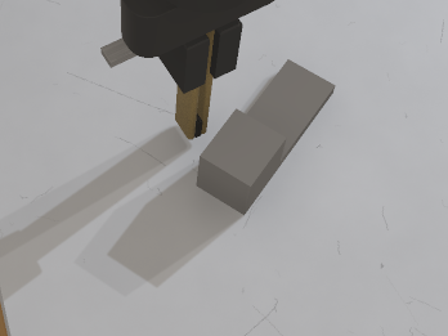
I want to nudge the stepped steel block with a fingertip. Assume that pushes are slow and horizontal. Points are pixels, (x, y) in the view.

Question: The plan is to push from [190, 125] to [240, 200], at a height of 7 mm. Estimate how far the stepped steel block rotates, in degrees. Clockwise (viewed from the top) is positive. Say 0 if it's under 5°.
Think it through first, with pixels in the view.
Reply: In the view, it goes mostly down.
The center of mass is at [252, 147]. Projected to the push's height, it's at [251, 154].
The push's line passes left of the center of mass.
Pushing down, left of the center of mass, turns it counterclockwise.
Answer: -34
